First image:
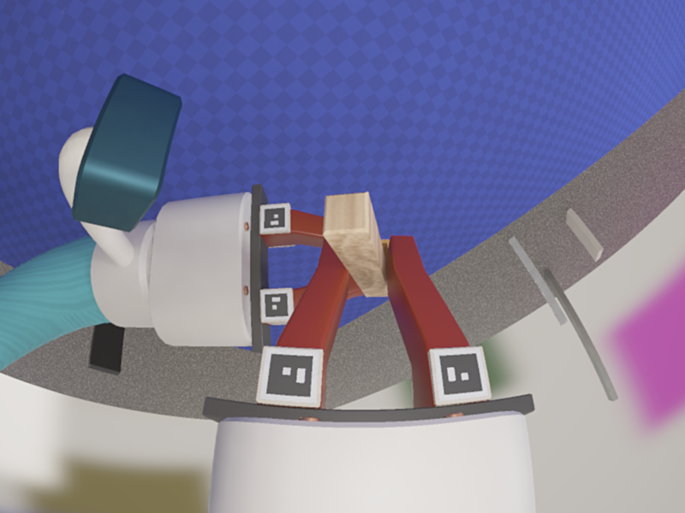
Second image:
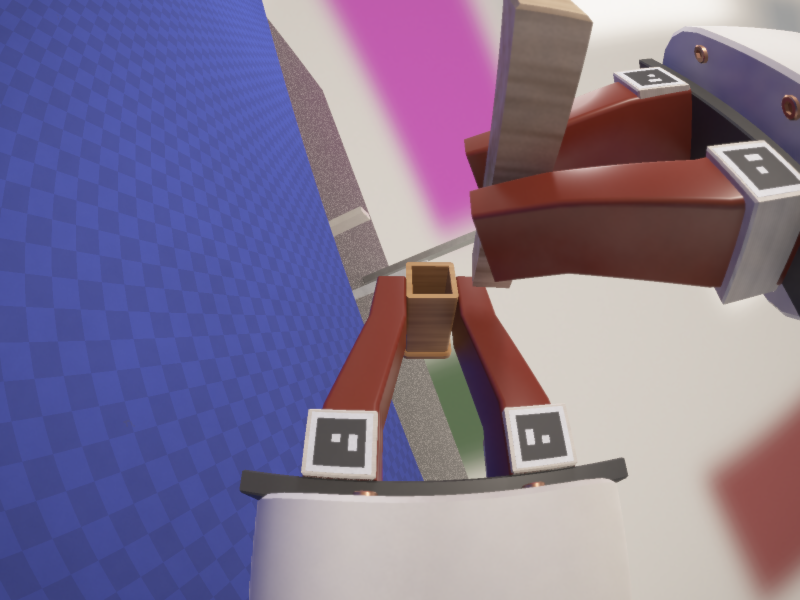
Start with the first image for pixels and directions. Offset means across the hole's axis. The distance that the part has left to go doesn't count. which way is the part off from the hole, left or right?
left
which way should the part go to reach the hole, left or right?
right
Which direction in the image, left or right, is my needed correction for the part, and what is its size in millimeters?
Right, 0.9 mm
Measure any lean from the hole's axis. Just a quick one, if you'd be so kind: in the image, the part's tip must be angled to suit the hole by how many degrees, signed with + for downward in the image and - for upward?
-3°
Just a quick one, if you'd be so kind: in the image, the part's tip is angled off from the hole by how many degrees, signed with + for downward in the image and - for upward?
+3°
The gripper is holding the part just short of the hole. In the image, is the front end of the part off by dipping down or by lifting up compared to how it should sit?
down
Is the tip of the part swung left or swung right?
It's swung right.
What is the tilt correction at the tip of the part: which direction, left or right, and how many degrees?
Left, 14°
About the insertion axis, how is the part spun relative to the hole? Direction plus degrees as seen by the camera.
CW 6°
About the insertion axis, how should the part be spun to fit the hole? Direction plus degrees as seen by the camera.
CCW 6°
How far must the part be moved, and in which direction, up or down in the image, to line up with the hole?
18.3 mm up
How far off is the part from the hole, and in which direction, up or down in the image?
18.3 mm down
